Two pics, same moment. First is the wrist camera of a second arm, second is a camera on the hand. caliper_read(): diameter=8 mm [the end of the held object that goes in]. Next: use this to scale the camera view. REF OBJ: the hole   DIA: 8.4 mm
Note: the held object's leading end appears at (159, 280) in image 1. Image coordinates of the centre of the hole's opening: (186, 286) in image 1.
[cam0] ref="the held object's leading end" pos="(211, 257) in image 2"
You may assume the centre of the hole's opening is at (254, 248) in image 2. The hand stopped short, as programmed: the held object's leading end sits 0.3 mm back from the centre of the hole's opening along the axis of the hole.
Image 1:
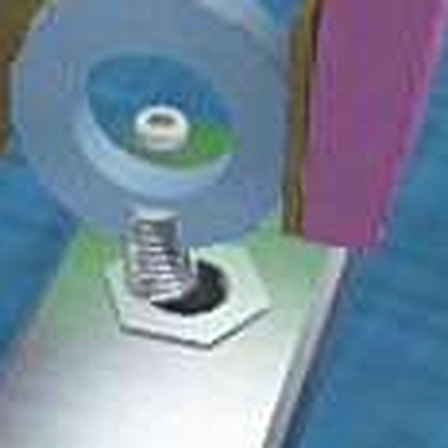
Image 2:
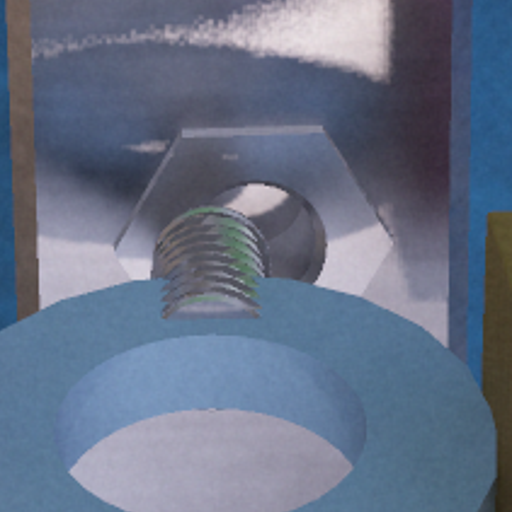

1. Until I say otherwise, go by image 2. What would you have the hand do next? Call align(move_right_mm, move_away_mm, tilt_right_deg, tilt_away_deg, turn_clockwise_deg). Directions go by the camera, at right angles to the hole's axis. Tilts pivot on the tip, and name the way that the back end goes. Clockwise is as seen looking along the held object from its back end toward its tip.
align(2.9, -0.1, 3, 0, 0)

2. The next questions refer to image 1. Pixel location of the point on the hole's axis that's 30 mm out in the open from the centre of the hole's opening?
(201, 48)

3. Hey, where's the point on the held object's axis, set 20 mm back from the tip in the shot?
(158, 126)

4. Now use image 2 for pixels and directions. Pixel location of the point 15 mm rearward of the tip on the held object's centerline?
(211, 389)

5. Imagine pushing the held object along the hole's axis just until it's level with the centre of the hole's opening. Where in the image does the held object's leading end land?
(211, 254)

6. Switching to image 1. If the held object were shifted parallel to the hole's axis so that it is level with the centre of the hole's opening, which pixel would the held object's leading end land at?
(159, 283)

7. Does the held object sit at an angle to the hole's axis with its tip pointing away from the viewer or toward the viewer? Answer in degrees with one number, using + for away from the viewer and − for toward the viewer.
-0.6

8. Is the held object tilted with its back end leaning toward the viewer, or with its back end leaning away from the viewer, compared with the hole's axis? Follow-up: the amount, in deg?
0.6° away
